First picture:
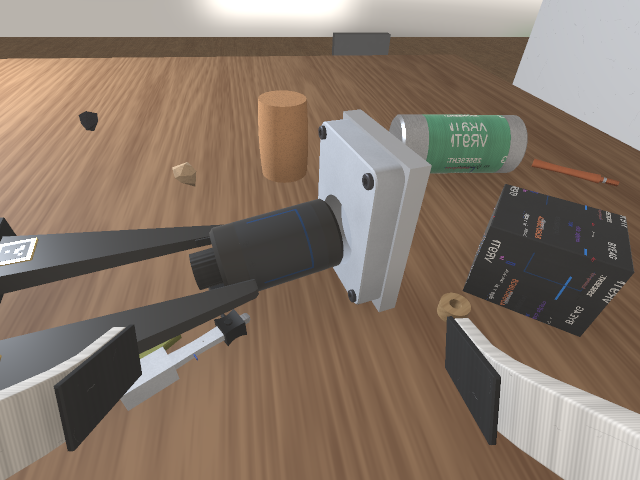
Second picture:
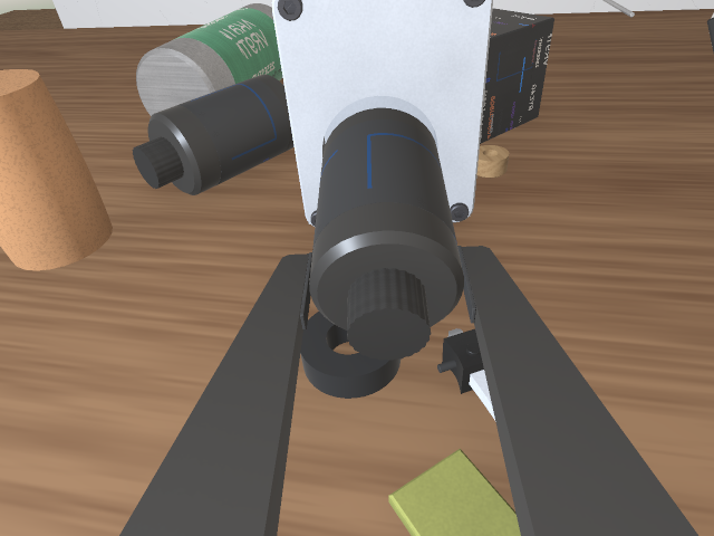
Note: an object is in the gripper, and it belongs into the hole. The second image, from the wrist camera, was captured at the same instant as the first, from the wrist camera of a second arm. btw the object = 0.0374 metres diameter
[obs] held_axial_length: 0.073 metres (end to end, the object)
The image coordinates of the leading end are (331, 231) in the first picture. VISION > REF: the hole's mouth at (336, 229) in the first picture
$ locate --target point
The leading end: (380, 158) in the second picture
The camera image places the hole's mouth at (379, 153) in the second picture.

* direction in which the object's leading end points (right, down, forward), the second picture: [0.01, -0.70, 0.71]
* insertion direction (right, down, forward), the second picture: [0.02, -0.63, 0.78]
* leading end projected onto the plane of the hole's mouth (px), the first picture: (336, 230)
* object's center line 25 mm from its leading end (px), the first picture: (287, 244)
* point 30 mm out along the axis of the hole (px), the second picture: (381, 200)
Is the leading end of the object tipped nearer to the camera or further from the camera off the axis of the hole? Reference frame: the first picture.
nearer
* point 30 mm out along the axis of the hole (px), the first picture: (283, 241)
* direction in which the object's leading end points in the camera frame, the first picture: [0.93, -0.28, 0.24]
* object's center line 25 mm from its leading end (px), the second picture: (382, 204)
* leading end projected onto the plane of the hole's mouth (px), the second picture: (379, 154)
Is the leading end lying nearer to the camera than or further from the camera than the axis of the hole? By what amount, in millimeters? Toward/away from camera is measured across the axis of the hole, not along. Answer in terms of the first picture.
0 mm
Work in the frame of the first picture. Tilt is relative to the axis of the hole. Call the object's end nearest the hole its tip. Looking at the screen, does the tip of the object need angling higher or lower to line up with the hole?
Lower
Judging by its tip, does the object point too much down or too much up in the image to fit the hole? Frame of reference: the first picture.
up
